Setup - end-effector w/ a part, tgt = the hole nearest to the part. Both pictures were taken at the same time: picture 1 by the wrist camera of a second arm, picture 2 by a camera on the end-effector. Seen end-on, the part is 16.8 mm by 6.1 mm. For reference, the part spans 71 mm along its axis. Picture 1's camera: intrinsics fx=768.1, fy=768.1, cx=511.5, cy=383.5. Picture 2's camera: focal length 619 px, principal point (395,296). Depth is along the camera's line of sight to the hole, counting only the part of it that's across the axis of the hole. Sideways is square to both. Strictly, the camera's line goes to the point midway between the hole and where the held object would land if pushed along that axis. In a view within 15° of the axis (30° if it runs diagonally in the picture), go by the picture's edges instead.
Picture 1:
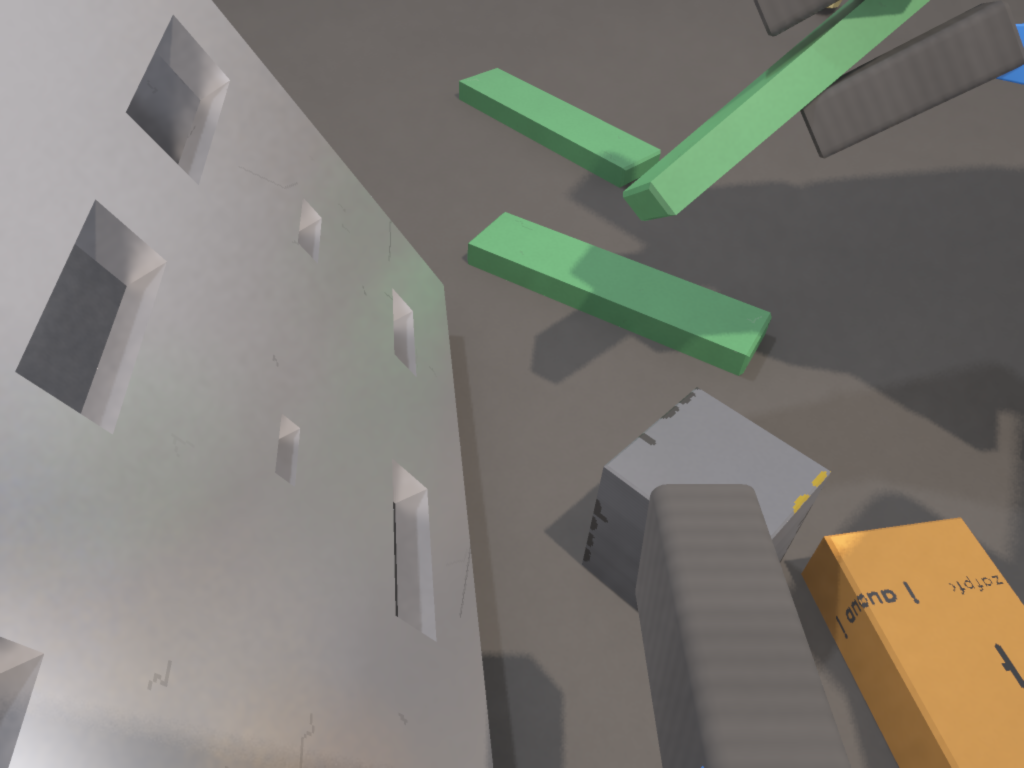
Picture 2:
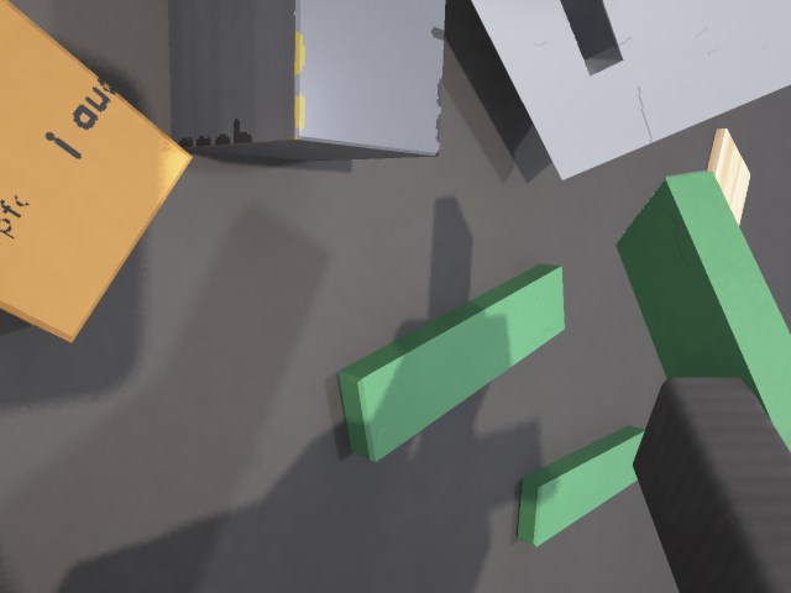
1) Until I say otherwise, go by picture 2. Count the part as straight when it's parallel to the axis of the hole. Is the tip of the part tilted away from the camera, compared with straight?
No
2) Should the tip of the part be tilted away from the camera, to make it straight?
Yes
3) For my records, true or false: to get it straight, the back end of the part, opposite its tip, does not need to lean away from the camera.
True
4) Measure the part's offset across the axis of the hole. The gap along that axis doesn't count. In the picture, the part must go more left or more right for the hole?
More right
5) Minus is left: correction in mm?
0.8 mm
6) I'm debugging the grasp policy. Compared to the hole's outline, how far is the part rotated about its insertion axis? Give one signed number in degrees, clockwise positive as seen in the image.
31°
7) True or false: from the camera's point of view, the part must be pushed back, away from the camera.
False
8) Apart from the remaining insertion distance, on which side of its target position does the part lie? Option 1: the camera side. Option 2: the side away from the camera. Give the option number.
2
